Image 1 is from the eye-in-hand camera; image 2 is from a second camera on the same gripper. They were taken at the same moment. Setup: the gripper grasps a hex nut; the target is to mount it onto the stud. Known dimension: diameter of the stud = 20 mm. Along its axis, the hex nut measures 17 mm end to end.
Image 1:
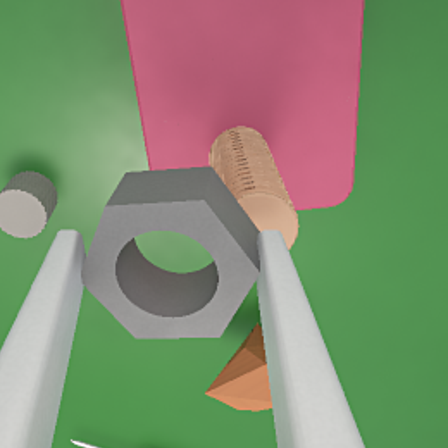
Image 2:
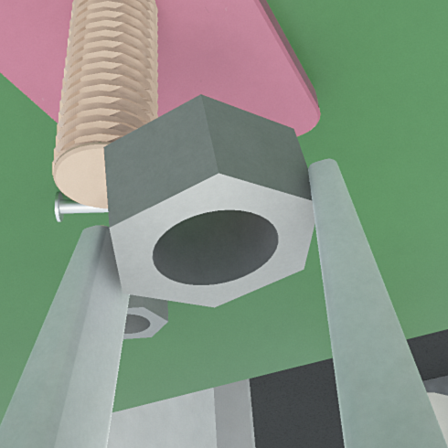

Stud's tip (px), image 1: (258, 231)
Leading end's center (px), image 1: (178, 235)
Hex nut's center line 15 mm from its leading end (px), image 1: (167, 270)
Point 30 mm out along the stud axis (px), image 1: (277, 308)
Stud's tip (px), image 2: (105, 180)
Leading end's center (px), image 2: (200, 173)
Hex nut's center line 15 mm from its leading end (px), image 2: (214, 240)
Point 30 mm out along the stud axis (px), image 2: (97, 326)
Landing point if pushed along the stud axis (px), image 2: (199, 156)
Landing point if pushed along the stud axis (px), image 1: (178, 226)
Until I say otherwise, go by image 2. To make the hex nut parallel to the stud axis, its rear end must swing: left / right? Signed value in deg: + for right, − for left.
-6
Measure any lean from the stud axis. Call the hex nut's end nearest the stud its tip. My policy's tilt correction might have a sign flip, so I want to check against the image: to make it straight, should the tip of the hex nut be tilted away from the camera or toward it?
The tip should be tilted toward the camera.
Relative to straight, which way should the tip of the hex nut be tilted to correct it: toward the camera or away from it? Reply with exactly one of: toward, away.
toward
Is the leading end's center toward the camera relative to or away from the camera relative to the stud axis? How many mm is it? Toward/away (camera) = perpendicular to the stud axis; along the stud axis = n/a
Toward, 7.4 mm
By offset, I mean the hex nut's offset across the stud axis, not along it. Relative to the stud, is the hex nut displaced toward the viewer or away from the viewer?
Toward the viewer
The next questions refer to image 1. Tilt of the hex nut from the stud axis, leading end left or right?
Right
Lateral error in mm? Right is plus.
-18.5 mm
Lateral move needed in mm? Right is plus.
18.5 mm
